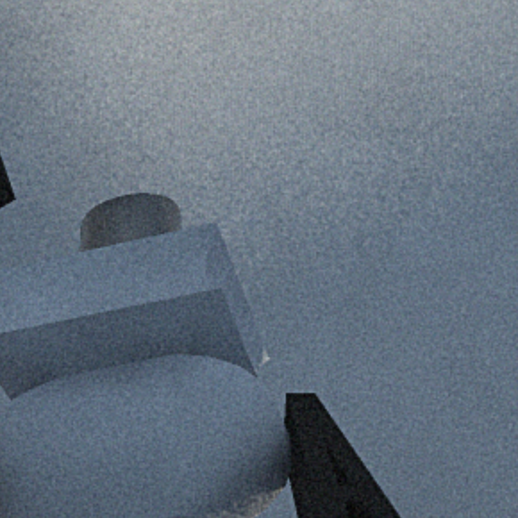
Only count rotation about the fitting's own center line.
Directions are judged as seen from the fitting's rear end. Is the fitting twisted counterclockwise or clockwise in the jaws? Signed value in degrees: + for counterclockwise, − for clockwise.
18.3
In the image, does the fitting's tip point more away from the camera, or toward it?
Away
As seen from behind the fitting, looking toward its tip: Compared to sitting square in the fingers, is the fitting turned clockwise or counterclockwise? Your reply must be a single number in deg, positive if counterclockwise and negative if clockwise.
18.3
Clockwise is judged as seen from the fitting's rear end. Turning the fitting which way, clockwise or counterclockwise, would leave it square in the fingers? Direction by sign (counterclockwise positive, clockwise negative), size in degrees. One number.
-18.3
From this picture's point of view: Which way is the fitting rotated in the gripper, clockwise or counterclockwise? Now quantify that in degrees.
Counterclockwise, 18.3 degrees
